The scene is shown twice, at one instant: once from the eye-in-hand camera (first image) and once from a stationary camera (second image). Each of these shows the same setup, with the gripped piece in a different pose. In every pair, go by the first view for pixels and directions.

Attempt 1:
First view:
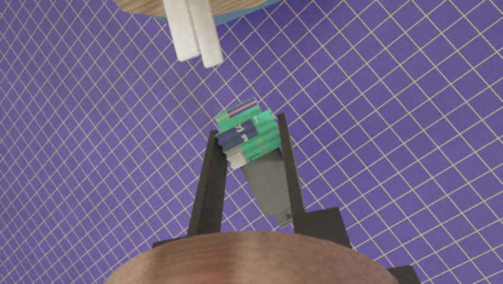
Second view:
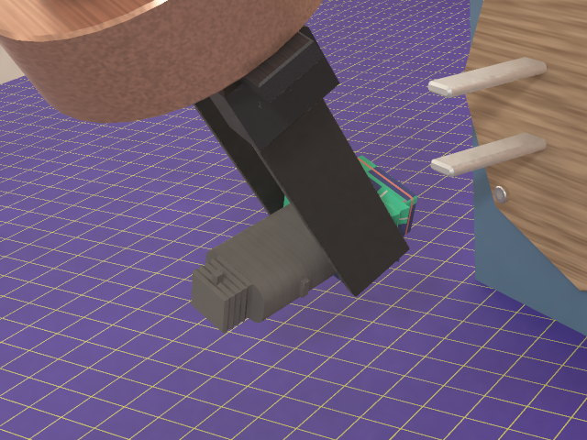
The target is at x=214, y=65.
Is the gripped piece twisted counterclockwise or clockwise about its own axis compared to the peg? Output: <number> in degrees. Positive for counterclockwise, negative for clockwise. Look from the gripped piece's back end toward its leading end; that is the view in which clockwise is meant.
-22.7
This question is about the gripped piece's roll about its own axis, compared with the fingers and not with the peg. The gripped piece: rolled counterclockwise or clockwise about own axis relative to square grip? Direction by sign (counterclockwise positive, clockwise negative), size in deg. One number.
-12.6
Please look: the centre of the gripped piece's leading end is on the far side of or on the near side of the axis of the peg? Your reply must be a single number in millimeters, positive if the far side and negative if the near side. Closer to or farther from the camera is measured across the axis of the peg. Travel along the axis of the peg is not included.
-2
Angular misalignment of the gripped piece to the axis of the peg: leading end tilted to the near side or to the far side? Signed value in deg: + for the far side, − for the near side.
-3.8
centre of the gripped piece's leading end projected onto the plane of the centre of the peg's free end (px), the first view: x=223, y=62

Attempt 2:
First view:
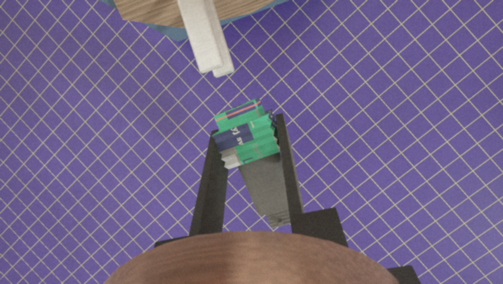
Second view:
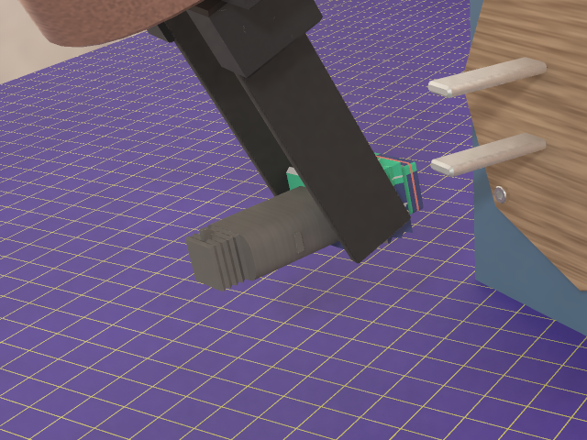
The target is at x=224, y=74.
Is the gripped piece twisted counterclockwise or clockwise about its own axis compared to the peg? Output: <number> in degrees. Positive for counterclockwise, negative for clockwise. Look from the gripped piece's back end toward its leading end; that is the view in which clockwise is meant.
5.5
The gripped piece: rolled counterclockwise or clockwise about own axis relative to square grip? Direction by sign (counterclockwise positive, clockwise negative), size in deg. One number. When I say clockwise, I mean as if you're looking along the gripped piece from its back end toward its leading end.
5.0
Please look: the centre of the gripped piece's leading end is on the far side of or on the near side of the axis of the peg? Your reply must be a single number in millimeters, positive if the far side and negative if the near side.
-2
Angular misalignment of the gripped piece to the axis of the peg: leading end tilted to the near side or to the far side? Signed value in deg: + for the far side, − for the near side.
-4.0
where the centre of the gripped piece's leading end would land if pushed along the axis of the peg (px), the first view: x=226, y=73

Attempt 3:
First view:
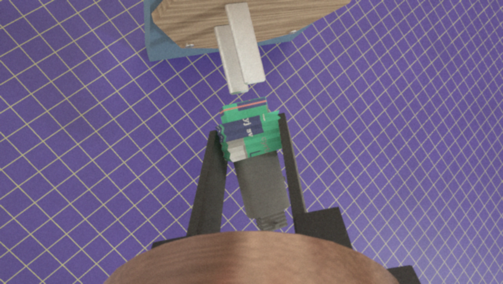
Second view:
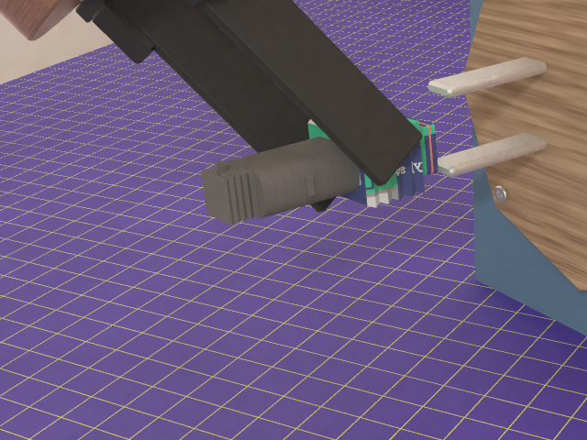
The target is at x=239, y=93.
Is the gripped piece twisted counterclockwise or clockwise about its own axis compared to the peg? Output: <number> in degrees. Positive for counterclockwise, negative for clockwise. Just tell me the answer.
4.2
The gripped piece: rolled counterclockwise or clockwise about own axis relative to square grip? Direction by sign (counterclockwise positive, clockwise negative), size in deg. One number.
-24.3
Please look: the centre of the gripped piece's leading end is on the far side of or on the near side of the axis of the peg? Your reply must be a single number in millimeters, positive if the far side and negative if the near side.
-10
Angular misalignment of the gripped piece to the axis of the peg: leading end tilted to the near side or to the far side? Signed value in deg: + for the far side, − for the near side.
0.0
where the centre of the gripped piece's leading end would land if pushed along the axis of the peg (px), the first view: x=238, y=91

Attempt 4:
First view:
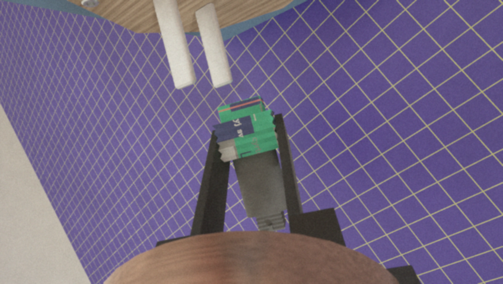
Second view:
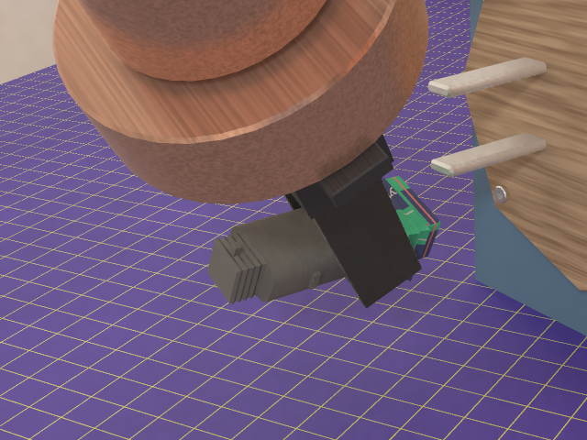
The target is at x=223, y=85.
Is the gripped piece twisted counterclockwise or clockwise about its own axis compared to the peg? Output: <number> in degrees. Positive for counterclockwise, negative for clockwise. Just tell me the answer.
-25.4
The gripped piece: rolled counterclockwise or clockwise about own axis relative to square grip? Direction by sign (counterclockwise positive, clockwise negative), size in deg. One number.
0.0
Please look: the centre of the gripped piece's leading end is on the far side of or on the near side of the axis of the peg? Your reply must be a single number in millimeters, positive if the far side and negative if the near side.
13
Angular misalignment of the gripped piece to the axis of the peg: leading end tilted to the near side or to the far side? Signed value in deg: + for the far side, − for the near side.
3.3
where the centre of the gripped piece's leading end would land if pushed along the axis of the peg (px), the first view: x=236, y=86

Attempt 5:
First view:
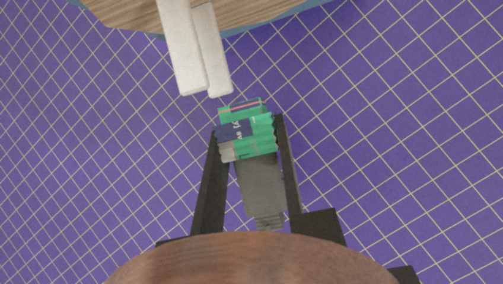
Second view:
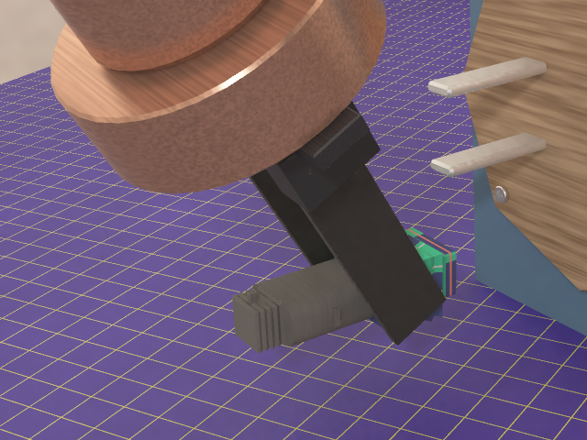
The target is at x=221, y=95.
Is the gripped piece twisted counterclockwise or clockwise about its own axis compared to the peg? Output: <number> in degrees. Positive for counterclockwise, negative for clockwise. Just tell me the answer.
-2.4
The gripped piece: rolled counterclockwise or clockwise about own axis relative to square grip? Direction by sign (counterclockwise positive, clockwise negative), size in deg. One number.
4.8
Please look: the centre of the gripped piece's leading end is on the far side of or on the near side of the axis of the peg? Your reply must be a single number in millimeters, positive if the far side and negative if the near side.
30
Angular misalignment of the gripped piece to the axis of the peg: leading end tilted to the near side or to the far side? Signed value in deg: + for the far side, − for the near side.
0.0
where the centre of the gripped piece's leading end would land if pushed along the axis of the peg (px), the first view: x=240, y=98

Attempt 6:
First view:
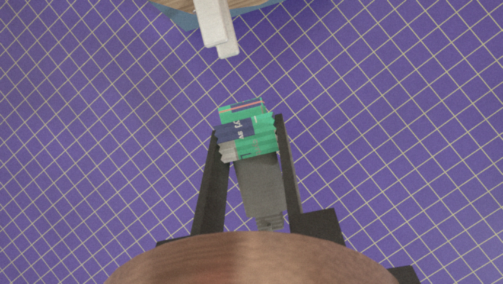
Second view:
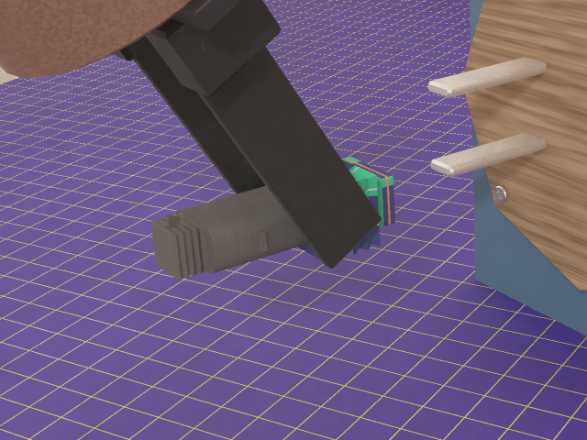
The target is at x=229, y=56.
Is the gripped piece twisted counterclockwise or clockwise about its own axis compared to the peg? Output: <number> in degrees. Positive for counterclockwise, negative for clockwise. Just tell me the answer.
0.0
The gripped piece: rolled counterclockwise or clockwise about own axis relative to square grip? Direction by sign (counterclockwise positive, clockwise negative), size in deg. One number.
0.0
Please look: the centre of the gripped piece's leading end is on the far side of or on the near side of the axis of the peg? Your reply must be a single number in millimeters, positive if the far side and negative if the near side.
0
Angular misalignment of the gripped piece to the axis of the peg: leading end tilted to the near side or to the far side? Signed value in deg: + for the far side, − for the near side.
0.0
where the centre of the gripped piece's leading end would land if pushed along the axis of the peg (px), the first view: x=229, y=56
